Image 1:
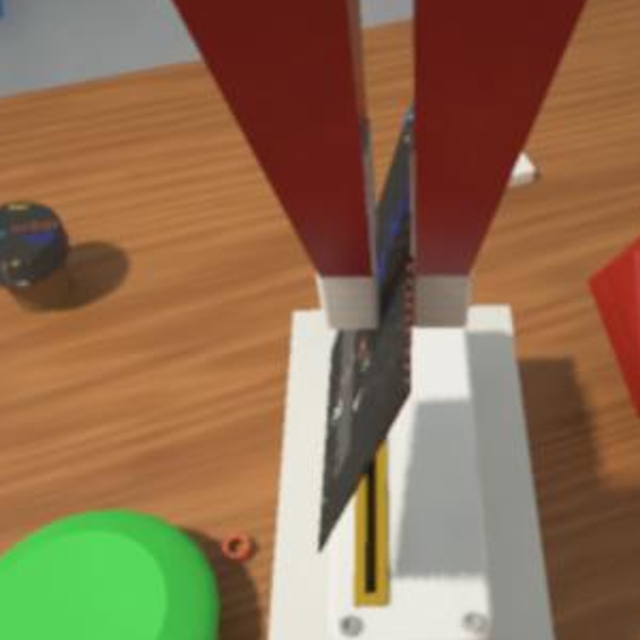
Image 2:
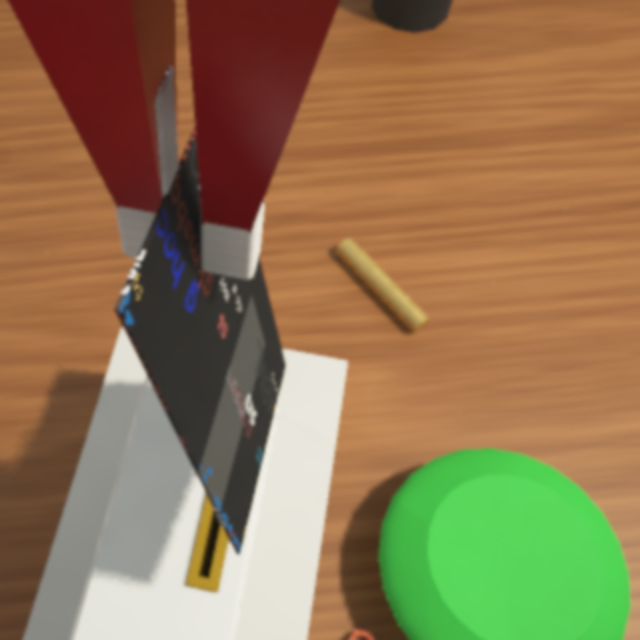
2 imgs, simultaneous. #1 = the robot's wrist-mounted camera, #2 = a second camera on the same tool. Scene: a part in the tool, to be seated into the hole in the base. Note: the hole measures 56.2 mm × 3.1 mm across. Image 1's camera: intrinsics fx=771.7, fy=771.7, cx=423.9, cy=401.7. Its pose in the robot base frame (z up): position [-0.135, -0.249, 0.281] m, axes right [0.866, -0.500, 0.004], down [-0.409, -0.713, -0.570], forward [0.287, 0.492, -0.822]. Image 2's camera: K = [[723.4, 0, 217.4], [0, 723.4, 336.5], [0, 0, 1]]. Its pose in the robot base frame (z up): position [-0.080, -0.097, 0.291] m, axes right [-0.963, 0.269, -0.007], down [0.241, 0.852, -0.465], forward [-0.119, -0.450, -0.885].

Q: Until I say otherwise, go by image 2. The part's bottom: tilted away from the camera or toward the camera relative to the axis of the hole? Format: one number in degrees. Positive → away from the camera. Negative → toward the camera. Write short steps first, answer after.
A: Bottom at (263, 452)
50 mm back along its center line: (220, 324)
If it were straight, that would be at (276, 366)
The difference has a component of 42.6 px away from the camera
At about 4.61 px/mm, that's 42.6 / 4.61 = 9.2 mm
Its top leans asin(9.2 / 50) = 11° that way, so its bottom points toward the camera
Answer: -11

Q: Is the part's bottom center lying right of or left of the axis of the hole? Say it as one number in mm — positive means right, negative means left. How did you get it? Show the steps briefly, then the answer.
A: Bottom at (263, 452), hole at (225, 477)
Gap along the axis ≈ 27.2 mm
Pushed straight in, it lands at (259, 483)
Its miss has a component of 34.2 px right
Scale that way ≈ 3.53 px/mm
Offset = 34.2 / 3.53 = 9.7 mm
Answer: +9.7

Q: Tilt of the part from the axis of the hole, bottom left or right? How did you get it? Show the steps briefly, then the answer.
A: Bottom at (263, 452)
50 mm back along its center line: (220, 324)
If it were straight, that would be at (276, 366)
The difference has a component of 59.7 px left
At about 5.18 px/mm, that's 59.7 / 5.18 = 11.5 mm
Its top leans asin(11.5 / 50) = 13° that way, so its bottom points right
Answer: right

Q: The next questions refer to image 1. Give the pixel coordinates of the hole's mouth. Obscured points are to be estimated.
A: (371, 496)

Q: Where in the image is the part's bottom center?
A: (325, 446)

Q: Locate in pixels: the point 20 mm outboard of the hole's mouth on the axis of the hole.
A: (366, 459)

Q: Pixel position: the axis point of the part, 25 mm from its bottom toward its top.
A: (343, 403)

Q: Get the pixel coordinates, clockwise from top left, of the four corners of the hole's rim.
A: (366, 412), (376, 411), (376, 593), (365, 593)

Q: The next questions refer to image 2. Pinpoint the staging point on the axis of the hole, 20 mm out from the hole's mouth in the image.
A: (225, 454)

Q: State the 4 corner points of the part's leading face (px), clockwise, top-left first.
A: (282, 370), (285, 370), (241, 550), (238, 549)

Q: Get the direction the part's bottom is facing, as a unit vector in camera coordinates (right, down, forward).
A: [0.22, 0.63, 0.75]

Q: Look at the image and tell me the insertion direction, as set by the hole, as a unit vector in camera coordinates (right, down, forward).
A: [0.01, 0.47, 0.89]

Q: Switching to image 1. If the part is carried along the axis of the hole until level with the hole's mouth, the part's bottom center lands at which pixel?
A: (335, 497)

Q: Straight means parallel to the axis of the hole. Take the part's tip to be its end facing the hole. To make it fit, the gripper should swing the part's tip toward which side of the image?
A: Right
